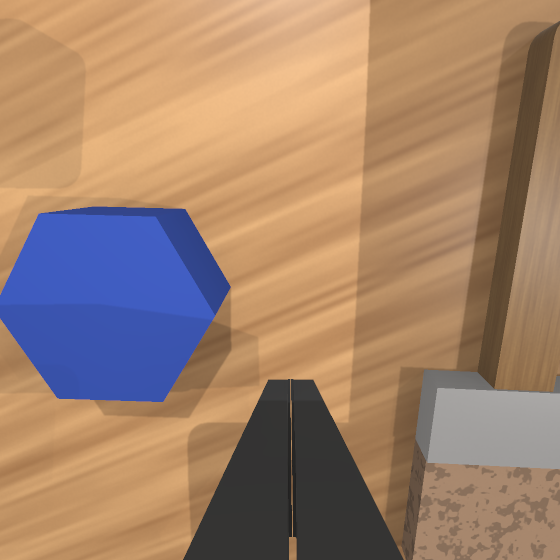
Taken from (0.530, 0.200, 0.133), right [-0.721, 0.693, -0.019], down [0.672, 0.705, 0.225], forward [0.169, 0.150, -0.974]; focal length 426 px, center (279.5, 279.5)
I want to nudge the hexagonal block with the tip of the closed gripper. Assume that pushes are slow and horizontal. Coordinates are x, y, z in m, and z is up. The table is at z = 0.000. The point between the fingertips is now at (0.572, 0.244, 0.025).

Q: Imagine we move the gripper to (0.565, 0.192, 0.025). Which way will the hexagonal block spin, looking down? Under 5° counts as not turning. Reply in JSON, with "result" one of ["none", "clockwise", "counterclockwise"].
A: {"result": "counterclockwise"}
